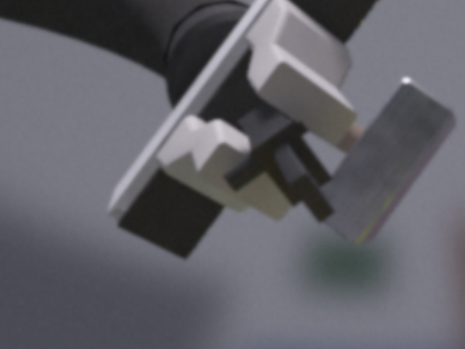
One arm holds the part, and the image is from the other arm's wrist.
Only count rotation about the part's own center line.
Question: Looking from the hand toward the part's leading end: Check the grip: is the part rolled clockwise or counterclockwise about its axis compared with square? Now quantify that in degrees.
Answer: counterclockwise, 19 degrees
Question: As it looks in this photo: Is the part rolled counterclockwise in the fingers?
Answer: no
